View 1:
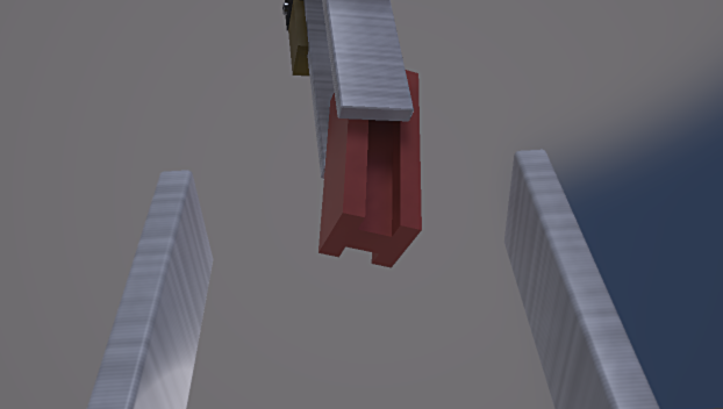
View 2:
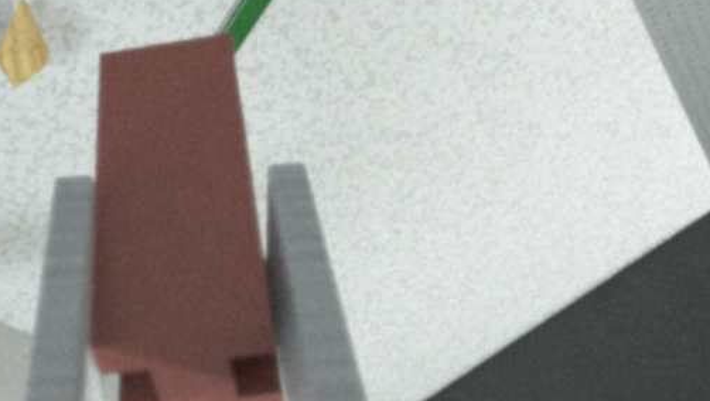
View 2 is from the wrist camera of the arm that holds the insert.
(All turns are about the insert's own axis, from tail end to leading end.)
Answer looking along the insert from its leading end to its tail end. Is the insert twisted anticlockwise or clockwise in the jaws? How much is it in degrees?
7° clockwise

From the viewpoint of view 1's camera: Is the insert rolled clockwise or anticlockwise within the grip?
Clockwise

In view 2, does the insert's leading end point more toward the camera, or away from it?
Away

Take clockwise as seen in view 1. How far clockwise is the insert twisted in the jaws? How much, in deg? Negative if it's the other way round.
7
